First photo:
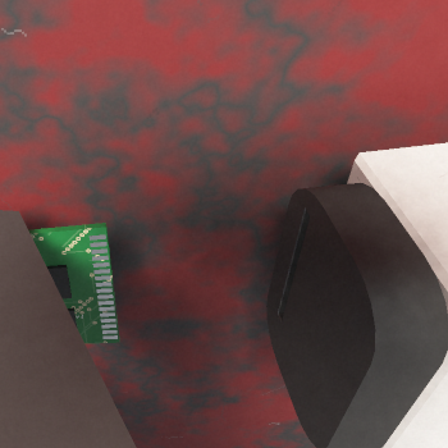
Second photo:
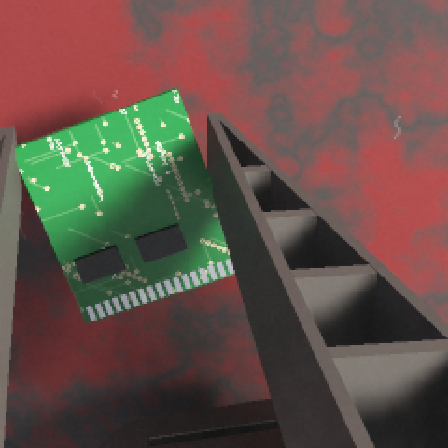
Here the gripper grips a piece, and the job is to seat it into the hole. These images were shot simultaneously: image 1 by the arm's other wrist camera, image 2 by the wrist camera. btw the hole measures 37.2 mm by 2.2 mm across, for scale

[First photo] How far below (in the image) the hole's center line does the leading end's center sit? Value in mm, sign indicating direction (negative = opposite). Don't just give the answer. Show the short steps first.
Leading end at (113, 286), hole at (291, 270)
Gap along the axis ≈ 37.9 mm
Pushed straight in, it lands at (291, 275)
Its miss has a component of 4.8 px down in the image
Scale that way ≈ 4.73 px/mm
Offset = 4.8 / 4.73 = 1.0 mm
=> 1.0
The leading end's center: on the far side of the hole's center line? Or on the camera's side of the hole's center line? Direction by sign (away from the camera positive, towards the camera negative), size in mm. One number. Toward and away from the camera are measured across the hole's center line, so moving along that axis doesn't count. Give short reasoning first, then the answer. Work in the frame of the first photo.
The first photo: leading end at (113, 286), hole at (291, 270)
The second photo: leading end at (164, 295), hole at (225, 431)
Let g be the gap along the axis, d the offset away from the first photo's camera, and s the offset downward in the first photo
s ≈ 1.0 mm
In the first photo it looks 36.4 mm out along the axis: 0.95 g + 0.3 d = 36.4
In the second photo it looks -1.3 mm across the axis (right is positive): -0.59 d - 0.81 s = -1.3
Solving: g = 38.1 mm, d = 0.8 mm
=> 0.8
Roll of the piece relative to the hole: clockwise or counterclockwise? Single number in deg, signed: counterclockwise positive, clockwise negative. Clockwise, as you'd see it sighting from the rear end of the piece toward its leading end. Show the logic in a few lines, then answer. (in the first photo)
Across its leading end, its midline runs from (106, 224) to (119, 340)
Matched to the hole, that would run from (108, 236) to (118, 327)
So it's rolled about 12° counterclockwise
=> 12
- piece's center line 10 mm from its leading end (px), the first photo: (71, 289)
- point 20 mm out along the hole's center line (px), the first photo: (193, 277)
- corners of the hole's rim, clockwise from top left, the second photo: (149, 438), (305, 416), (306, 423), (148, 445)
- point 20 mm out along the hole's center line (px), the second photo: (196, 360)
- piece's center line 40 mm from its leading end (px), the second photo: (99, 135)
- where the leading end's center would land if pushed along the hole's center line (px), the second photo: (219, 433)
